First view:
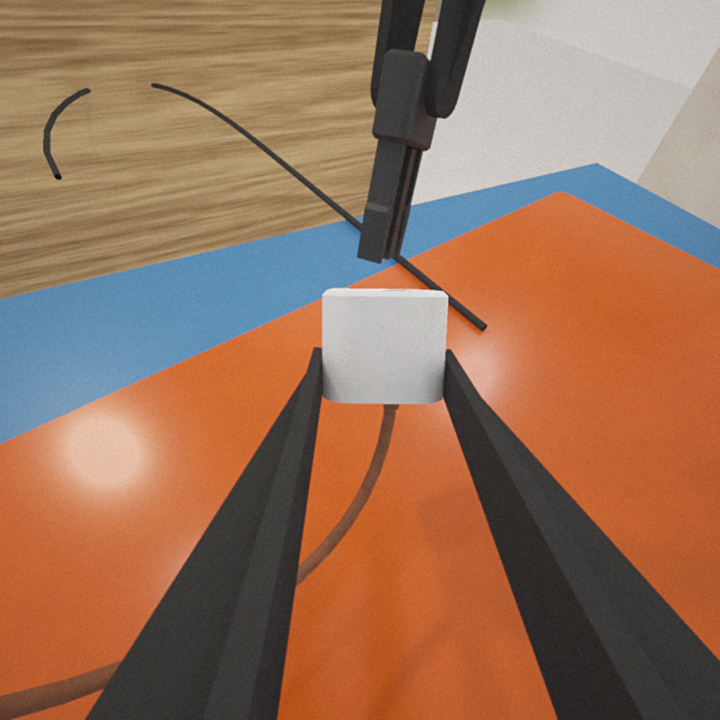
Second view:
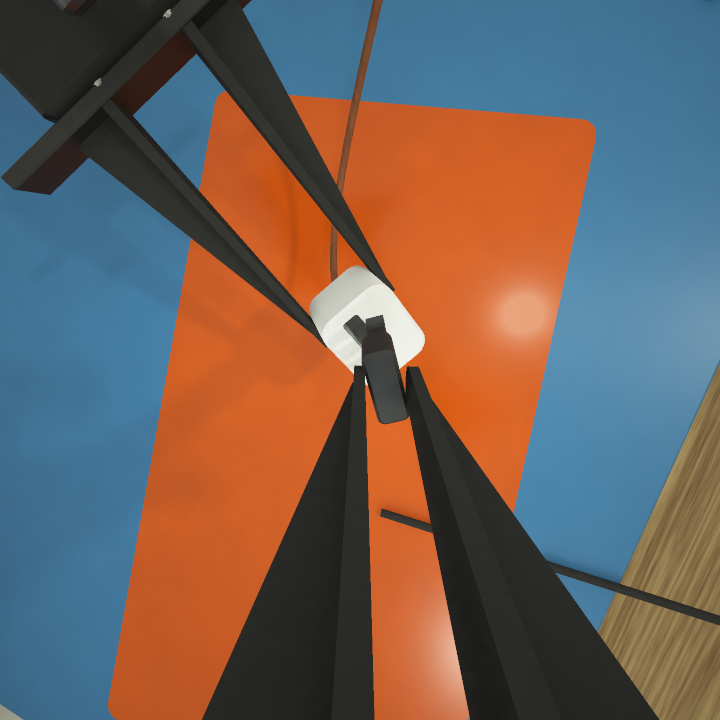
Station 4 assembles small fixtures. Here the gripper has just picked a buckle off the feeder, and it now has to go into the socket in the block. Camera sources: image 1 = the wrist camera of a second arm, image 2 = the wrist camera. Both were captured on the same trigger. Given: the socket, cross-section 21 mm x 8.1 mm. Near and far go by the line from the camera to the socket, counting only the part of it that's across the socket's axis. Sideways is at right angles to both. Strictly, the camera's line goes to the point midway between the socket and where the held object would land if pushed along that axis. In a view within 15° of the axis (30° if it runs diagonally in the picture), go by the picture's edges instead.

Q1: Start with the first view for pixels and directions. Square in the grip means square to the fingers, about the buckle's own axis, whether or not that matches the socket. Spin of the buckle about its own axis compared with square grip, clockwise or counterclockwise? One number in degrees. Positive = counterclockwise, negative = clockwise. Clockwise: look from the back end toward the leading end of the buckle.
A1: 16
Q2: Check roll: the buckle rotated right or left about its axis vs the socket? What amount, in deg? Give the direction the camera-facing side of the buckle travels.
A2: Left, 23 degrees
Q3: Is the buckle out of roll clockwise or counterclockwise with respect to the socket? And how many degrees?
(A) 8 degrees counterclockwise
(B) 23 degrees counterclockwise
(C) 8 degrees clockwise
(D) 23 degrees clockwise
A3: D
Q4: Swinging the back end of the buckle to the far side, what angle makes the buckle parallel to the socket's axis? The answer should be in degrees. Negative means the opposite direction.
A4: 15
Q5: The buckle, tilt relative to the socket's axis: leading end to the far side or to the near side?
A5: Far side
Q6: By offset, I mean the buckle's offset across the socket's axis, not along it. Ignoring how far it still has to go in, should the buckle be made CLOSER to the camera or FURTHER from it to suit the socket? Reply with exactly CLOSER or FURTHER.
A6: FURTHER
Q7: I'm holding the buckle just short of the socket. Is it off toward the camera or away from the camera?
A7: It's off toward the camera.
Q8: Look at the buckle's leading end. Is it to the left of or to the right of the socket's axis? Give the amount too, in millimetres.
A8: Left, 4.9 mm
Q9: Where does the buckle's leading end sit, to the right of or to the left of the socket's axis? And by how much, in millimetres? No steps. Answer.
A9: Left, 4.9 mm
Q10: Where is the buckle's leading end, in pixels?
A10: [379, 256]
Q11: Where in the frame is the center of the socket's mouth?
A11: [394, 290]
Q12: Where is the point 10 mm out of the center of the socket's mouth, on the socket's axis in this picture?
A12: [395, 256]
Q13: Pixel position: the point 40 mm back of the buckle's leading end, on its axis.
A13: [411, 99]
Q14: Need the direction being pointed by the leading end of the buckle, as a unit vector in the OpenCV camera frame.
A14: [-0.18, 0.88, 0.44]
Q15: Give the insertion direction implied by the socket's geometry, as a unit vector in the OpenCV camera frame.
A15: [-0.01, 0.98, 0.19]
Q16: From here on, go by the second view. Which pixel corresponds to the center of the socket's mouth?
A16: [363, 336]
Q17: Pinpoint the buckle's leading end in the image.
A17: [379, 337]
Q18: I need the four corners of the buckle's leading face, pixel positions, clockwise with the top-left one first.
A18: [365, 319], [382, 314], [393, 355], [376, 359]
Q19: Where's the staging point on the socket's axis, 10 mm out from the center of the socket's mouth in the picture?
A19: [371, 346]
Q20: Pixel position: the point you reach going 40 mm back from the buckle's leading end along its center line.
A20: [385, 379]
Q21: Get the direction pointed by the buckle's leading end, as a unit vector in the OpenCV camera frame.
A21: [0.01, -0.38, 0.93]
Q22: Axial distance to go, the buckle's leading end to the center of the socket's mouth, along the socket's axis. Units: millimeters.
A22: 9.8 mm
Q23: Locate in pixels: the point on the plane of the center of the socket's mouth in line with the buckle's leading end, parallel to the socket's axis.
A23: [371, 328]
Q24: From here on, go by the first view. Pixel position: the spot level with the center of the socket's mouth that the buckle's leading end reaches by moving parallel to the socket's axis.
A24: [378, 290]
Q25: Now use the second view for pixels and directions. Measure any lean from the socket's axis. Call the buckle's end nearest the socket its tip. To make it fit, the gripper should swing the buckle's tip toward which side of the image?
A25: Left
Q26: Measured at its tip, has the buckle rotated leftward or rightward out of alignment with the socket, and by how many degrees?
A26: Rightward, 10°
